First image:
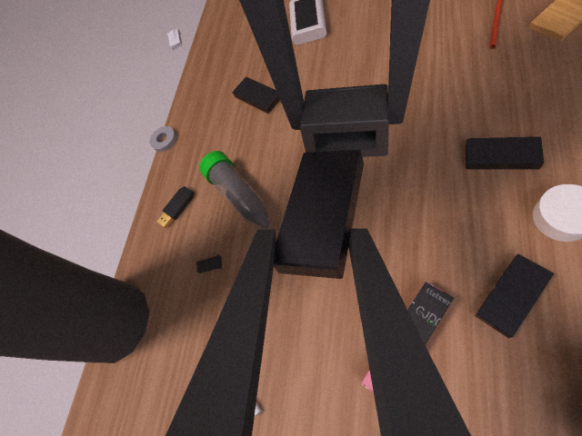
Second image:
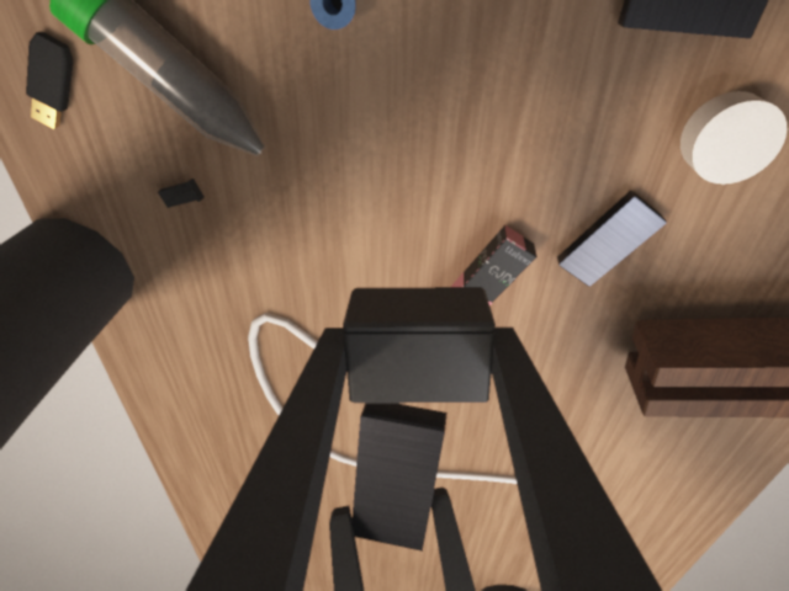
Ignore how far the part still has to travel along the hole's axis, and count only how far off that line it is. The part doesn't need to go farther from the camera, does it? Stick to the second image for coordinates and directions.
Yes, it does.
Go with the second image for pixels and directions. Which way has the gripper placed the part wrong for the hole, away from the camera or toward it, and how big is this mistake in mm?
Toward the camera, 1.7 mm.
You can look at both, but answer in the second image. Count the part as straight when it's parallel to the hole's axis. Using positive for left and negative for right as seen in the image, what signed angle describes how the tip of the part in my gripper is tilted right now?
-6.9°
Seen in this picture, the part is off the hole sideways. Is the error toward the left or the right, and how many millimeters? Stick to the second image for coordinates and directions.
Toward the left, 4.1 mm
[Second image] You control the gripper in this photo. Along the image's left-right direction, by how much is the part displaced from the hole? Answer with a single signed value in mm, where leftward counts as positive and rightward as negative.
+4.1 mm
